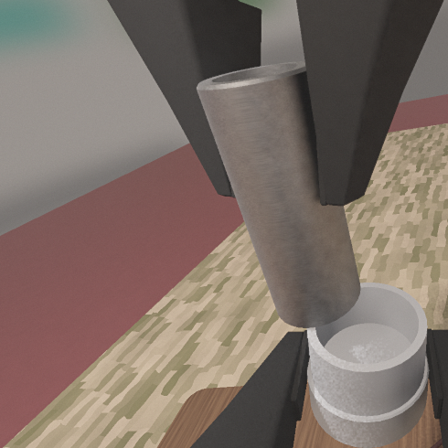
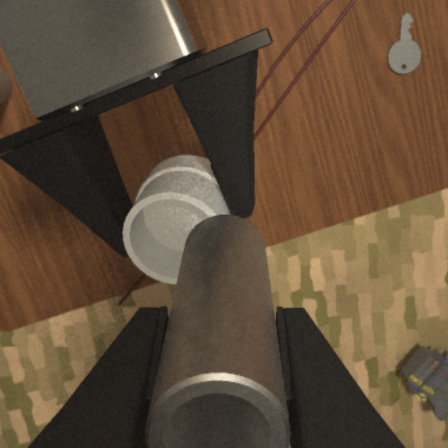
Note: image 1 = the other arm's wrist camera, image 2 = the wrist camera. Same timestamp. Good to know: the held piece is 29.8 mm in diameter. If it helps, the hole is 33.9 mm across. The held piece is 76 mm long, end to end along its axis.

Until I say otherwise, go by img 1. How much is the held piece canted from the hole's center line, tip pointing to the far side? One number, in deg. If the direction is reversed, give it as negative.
2
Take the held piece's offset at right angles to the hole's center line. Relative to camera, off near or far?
Far
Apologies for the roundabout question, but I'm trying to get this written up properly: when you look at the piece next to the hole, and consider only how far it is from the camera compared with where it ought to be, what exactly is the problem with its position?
It's too far from the camera
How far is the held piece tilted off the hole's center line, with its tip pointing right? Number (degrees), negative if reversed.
8
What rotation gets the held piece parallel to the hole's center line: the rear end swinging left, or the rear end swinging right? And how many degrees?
right, 8 deg
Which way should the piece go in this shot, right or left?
It should go right.
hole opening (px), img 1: (367, 320)
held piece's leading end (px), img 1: (318, 294)
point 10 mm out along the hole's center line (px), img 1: (366, 296)
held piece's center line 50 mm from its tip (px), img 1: (281, 163)
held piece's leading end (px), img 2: (224, 252)
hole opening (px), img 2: (174, 240)
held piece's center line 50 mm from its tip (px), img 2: (221, 350)
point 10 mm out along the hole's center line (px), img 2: (167, 256)
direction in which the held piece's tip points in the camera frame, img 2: [-0.01, -0.20, 0.98]
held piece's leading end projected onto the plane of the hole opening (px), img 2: (226, 247)
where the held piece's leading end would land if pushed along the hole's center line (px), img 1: (319, 301)
